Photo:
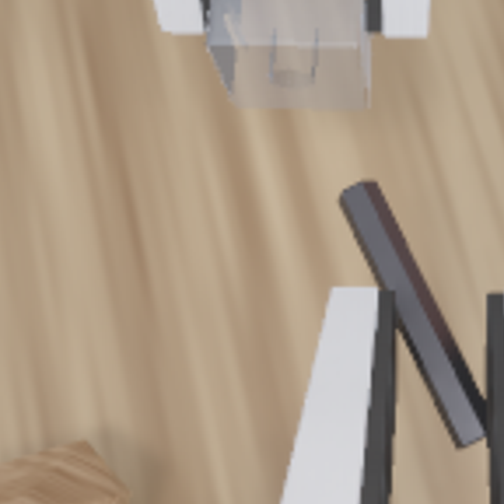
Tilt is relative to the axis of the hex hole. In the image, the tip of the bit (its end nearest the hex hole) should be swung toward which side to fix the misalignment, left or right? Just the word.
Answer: right

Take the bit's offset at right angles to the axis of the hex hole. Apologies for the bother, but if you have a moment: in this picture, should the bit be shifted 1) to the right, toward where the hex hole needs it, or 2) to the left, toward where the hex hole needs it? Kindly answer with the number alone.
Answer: 2

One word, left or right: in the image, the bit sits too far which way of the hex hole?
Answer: right

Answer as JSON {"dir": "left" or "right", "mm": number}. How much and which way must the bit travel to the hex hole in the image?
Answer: {"dir": "left", "mm": 7.9}

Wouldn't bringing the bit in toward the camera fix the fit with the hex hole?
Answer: Yes
